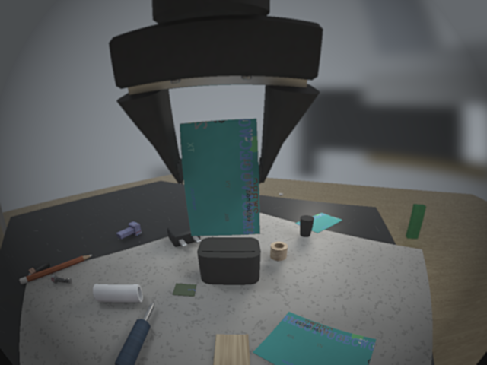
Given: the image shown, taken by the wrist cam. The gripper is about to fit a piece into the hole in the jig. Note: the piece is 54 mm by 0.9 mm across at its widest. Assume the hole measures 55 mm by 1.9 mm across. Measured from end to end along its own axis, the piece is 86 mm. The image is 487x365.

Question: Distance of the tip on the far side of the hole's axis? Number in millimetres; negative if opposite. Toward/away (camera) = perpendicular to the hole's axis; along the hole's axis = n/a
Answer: -35.3
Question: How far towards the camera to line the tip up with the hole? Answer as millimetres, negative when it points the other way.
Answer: -35.3
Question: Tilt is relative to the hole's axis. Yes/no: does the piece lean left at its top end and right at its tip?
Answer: yes
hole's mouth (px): (228, 251)
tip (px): (225, 235)
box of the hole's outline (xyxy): [202, 250, 254, 252]
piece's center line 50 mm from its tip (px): (220, 172)
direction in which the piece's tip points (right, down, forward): [0.04, 0.98, 0.19]
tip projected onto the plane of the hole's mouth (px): (227, 273)
